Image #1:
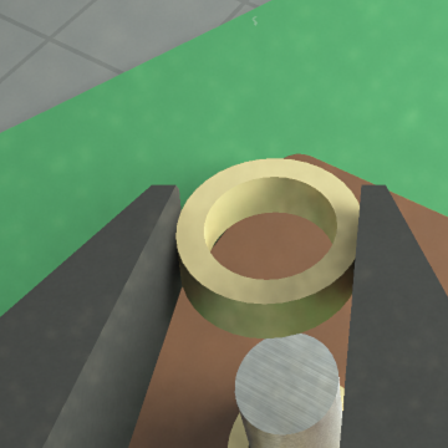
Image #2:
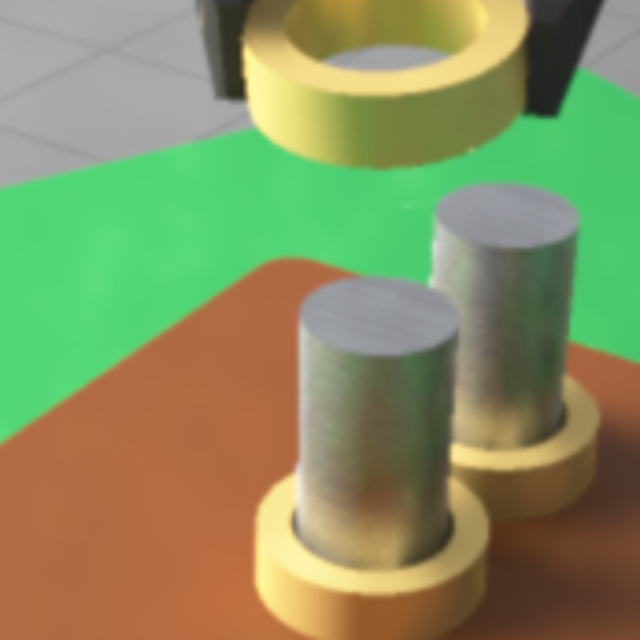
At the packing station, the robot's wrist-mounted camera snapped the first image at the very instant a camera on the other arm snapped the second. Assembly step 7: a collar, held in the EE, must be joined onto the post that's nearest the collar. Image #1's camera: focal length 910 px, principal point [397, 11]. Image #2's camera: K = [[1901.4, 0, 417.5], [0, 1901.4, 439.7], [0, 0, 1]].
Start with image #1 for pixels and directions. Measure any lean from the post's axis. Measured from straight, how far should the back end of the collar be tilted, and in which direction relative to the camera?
7°, toward the camera
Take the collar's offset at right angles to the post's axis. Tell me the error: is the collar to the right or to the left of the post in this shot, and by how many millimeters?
To the right, 1.2 millimeters
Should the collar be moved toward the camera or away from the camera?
toward the camera
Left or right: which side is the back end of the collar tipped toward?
Right
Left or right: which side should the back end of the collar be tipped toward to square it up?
Left
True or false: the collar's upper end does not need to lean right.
true
